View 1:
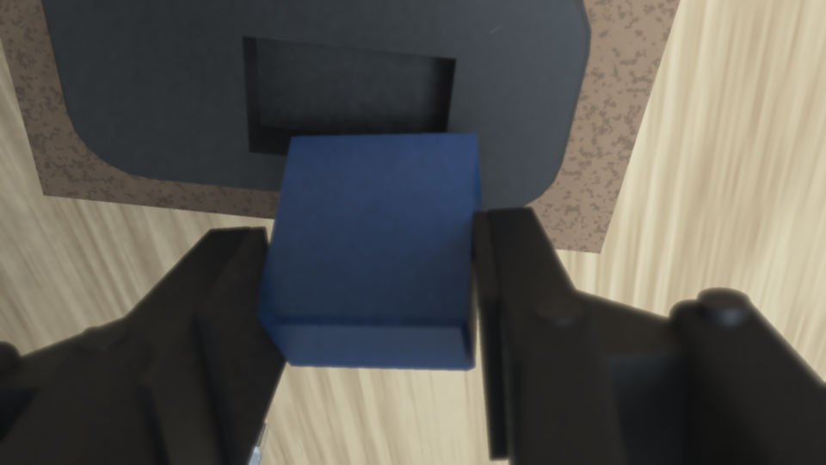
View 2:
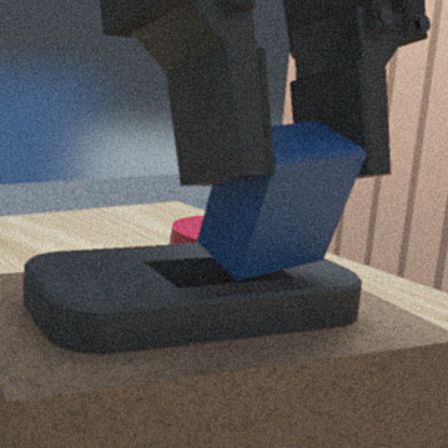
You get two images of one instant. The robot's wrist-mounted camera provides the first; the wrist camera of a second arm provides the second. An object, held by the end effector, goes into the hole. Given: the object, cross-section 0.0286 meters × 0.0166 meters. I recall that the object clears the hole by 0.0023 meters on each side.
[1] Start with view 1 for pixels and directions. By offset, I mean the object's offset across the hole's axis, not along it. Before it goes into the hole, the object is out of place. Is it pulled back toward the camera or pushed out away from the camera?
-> Pushed out
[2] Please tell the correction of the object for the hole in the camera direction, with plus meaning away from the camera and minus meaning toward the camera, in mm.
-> -5.0 mm
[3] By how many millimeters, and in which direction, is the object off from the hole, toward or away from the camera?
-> 5.0 mm away from the camera
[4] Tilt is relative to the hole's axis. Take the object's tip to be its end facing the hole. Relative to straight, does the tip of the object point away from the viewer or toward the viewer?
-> toward
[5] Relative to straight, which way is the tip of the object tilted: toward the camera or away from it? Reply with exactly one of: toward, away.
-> toward
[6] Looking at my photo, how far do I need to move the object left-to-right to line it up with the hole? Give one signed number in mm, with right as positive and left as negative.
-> -8.7 mm
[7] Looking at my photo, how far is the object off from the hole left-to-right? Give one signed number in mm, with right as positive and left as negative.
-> +8.7 mm
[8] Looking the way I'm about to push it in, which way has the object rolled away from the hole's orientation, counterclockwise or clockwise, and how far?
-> Counterclockwise, 11°.
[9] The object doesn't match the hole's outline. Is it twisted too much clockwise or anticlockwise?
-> anticlockwise
